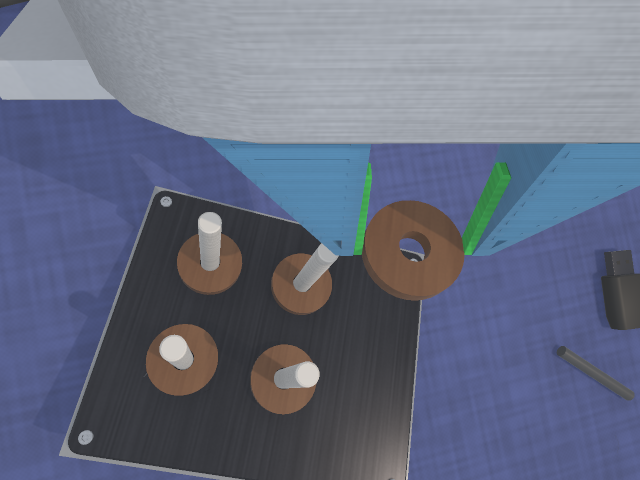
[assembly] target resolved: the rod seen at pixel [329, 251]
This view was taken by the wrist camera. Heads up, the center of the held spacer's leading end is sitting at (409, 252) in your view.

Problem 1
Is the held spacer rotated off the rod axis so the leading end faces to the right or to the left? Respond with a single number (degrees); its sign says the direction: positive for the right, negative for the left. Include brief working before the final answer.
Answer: Leading end at (409, 252)
10 mm back along its center line: (422, 238)
If it were straight, that would be at (427, 239)
The difference has a component of 5.1 px to the left
At about 3.95 px/mm, that's 5.1 / 3.95 = 1.3 mm
Its tail end leans asin(1.3 / 10) = 7° that way, so its leading end points to the right
Final answer: 7
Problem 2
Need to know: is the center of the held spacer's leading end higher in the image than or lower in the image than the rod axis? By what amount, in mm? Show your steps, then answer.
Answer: Leading end at (409, 252), rod at (329, 251)
Gap along the axis ≈ 29.1 mm
Pushed straight on, it lands at (370, 280)
Its miss has a component of 26.1 px toward the bottom of the picture
Scale that way ≈ 3.03 px/mm
Offset = 26.1 / 3.03 = 8.6 mm
Final answer: lower, 8.6 mm
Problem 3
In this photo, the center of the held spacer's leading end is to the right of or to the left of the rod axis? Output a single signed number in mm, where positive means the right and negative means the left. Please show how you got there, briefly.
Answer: Leading end at (409, 252), rod at (329, 251)
Gap along the axis ≈ 29.1 mm
Pushed straight on, it lands at (370, 280)
Its miss has a component of 40.5 px to the right
Scale that way ≈ 3.02 px/mm
Offset = 40.5 / 3.02 = 13.4 mm
Final answer: 13.4
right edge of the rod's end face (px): (338, 251)
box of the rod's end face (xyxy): [319, 242, 338, 260]
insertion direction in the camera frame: [-0.23, 0.33, 0.92]
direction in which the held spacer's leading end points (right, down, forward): [-0.11, 0.36, 0.93]
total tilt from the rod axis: 8 deg
